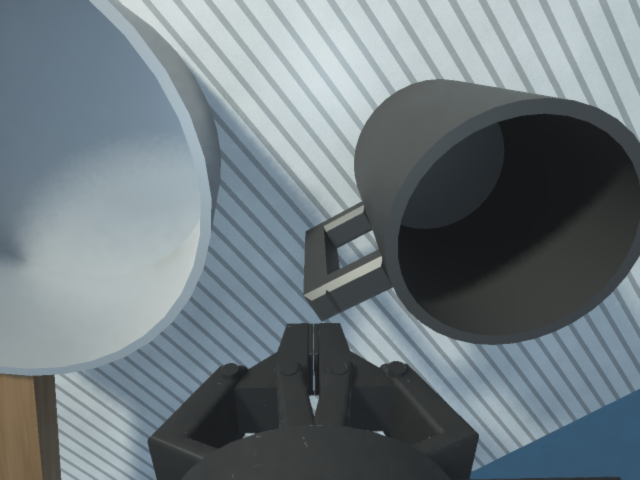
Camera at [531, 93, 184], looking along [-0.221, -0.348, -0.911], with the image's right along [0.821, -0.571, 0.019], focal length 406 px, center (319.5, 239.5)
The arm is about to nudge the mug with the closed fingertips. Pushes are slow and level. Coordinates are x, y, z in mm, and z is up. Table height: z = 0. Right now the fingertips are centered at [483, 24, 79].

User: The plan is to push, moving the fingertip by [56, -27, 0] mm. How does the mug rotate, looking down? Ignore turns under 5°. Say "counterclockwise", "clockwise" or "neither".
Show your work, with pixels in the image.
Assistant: The push goes from [313, 343] to [508, 316].
In the image, it goes mostly right.
The center of mass is at [441, 193]. Projected to the push's height, it's at [484, 237].
The push's line passes below the center of mass.
Pushing right, below the center of mass, turns it counterclockwise.
Answer: counterclockwise
